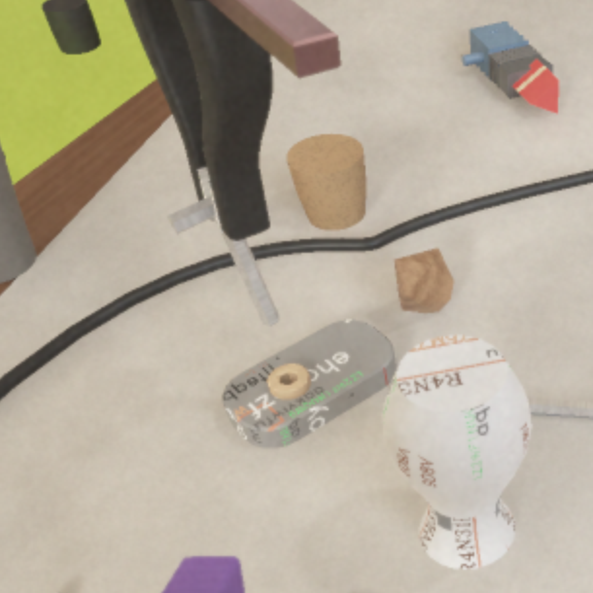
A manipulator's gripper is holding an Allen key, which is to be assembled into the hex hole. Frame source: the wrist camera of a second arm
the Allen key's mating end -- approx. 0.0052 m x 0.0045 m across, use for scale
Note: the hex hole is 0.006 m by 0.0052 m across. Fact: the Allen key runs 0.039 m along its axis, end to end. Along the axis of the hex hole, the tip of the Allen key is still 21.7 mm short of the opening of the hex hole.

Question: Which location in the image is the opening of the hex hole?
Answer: [288, 377]
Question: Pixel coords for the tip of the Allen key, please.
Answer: [271, 321]
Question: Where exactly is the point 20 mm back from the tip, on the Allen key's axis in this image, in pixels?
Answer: [244, 259]
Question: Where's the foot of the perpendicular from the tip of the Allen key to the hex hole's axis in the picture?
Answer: [271, 321]
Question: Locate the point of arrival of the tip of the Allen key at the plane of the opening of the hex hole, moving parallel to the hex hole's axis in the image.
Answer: [288, 377]
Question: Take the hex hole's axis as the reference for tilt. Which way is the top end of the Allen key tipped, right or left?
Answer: It's tipped left.
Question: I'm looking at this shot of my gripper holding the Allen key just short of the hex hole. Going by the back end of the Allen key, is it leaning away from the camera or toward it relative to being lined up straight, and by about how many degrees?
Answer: Away from the camera, 8°
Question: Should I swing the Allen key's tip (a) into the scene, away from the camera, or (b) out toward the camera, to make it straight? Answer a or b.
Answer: a
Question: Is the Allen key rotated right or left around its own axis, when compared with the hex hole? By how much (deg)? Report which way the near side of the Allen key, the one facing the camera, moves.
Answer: Can't tell exactly from this view: probably between 35 deg left and 4 deg right. I'd look again from closer, or from another side.
